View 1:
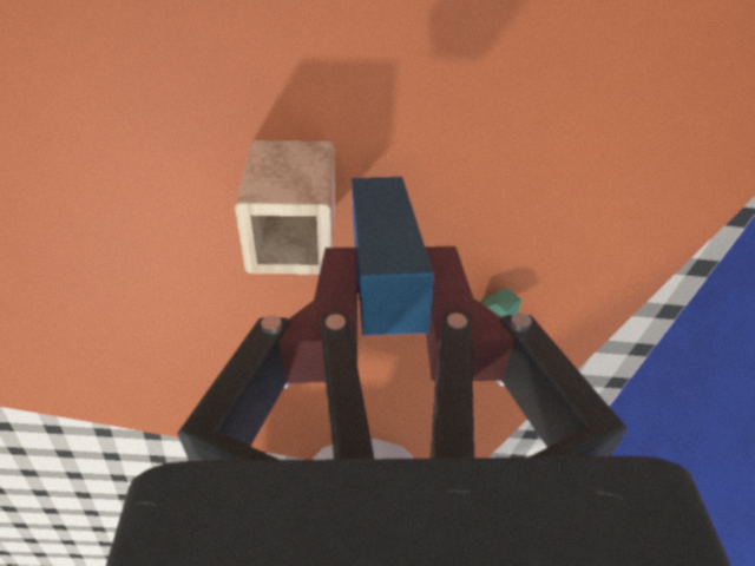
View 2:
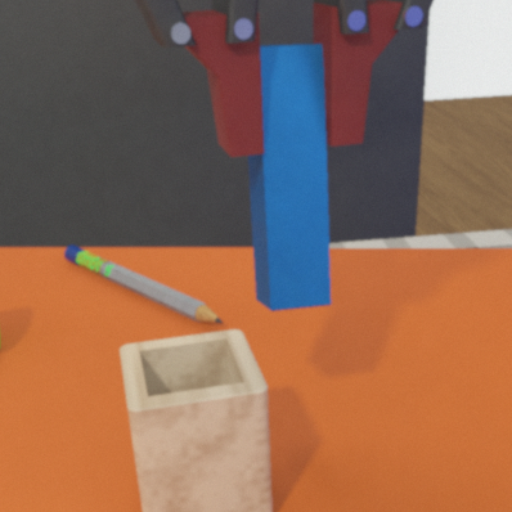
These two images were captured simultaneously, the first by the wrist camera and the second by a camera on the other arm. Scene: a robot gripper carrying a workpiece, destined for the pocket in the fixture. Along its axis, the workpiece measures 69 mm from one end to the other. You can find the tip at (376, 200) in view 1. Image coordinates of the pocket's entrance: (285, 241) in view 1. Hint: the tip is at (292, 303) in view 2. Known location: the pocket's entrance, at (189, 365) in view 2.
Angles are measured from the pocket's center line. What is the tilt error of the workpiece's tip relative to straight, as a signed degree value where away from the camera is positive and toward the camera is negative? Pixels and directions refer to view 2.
-14.3°
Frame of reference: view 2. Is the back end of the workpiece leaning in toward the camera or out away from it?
away
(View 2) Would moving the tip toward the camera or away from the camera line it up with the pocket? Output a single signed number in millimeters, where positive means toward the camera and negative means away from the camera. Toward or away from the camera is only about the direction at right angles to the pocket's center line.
27.5
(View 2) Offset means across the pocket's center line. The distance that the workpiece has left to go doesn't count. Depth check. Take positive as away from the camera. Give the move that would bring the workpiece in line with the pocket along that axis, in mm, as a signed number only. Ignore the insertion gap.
-27.5
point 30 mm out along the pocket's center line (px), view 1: (278, 297)
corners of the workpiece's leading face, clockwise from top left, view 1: (351, 177), (402, 175), (401, 222), (352, 224)
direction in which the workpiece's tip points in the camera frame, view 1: [-0.05, -0.51, 0.86]
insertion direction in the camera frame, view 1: [-0.01, -0.71, 0.71]
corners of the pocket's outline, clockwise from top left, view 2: (139, 350), (226, 338), (244, 382), (147, 396)
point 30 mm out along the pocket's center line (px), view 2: (179, 258)
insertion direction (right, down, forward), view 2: [0.04, 0.88, 0.48]
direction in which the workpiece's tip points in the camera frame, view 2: [0.06, 0.97, 0.25]
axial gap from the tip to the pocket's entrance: 3.4 mm
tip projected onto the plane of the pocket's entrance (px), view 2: (292, 313)
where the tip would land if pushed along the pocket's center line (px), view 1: (376, 194)
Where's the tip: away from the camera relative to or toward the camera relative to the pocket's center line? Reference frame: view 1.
toward
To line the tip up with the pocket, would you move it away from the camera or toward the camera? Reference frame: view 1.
away
